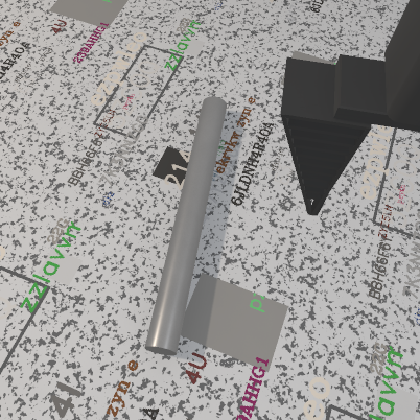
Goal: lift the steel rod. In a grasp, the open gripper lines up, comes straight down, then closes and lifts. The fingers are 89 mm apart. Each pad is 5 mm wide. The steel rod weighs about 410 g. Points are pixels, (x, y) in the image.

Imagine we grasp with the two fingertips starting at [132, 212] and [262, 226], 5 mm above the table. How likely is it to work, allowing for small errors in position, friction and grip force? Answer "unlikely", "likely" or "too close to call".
likely
